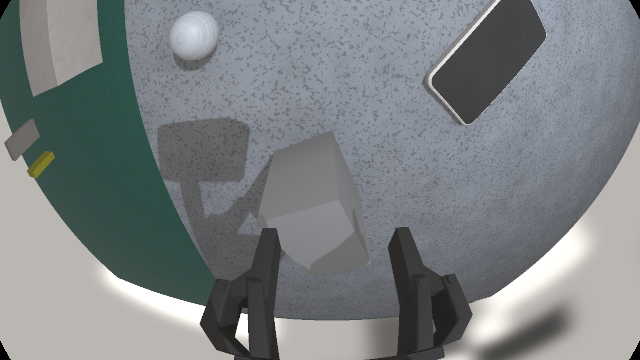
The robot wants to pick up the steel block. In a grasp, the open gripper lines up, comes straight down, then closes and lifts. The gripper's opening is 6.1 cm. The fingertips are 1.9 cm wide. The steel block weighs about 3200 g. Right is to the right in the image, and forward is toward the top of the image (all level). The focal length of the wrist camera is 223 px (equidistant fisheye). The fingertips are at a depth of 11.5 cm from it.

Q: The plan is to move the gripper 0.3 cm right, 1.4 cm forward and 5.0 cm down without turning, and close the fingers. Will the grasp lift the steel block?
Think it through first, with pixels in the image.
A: Open fingertips: [291, 161] and [384, 162]
Their height above the table: 5.4 cm
Way in: clear.
The fingers overlap it by 2.8 cm from their tips.
They meet a corner or a slope.
That's too steep for friction to hold.
Answer: No

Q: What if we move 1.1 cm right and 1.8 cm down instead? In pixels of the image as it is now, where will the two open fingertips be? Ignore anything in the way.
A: [301, 213] and [402, 212]

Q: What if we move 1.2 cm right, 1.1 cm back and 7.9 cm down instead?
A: [308, 165] and [381, 166]

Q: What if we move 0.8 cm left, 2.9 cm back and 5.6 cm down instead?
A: [282, 200] and [358, 201]

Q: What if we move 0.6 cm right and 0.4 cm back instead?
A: [291, 243] and [400, 240]
